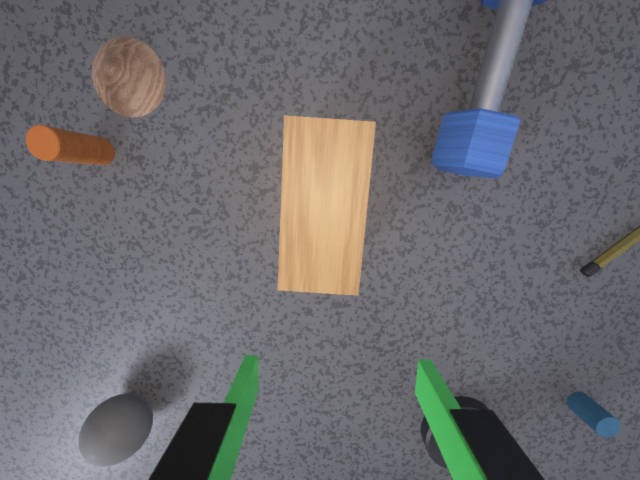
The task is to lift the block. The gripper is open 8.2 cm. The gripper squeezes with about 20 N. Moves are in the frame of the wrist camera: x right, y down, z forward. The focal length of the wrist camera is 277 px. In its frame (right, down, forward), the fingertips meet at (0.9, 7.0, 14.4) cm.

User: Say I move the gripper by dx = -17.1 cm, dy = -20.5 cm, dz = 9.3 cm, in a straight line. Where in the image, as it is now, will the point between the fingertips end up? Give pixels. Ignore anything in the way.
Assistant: (130, 82)

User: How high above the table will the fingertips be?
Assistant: 3.3 cm

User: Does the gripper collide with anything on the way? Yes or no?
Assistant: No

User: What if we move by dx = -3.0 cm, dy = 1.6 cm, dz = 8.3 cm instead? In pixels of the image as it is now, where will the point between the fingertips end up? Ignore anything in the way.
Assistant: (294, 344)

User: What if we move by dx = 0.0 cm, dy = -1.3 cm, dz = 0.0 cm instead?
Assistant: (337, 350)
